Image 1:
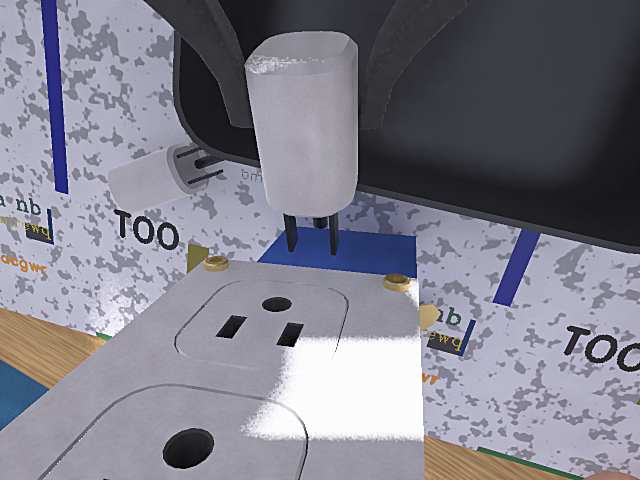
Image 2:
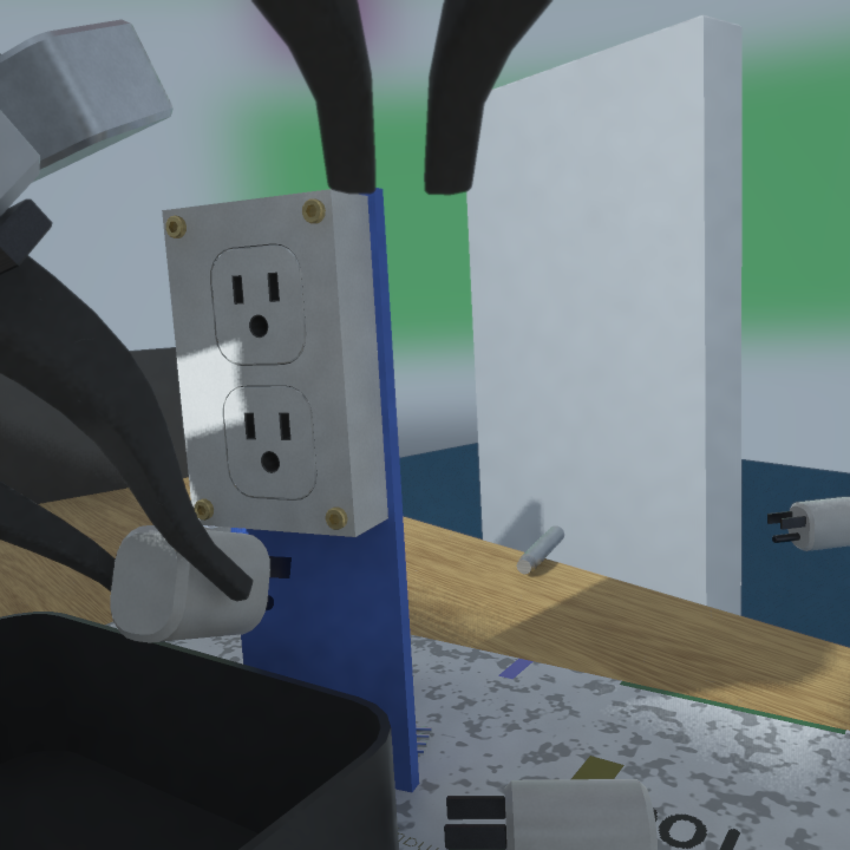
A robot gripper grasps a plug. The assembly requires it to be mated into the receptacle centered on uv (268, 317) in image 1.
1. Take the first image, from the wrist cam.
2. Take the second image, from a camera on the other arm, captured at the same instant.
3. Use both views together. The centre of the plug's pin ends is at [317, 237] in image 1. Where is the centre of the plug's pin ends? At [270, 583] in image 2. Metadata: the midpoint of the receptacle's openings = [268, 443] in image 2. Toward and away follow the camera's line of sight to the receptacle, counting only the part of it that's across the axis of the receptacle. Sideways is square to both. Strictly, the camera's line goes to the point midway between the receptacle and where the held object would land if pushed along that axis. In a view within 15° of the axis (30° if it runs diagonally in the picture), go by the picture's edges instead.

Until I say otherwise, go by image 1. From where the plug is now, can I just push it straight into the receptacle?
No. Swing the plug's back end 5° to the right and 18° further from the camera, pivoting on its tip. Move the plug 12.4 mm to the left and 41.3 mm nearer to the camera. Then push it straight in.
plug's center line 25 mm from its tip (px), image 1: [311, 164]
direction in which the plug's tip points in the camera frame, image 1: [0.06, 0.77, 0.64]
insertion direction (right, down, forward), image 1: [-0.01, 0.93, 0.36]
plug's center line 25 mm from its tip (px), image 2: [219, 583]
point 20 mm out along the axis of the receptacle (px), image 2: [227, 455]
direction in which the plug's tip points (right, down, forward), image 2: [0.40, 0.17, 0.90]
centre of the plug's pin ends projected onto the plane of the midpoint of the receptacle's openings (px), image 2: [276, 579]
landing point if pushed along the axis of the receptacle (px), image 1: [317, 246]
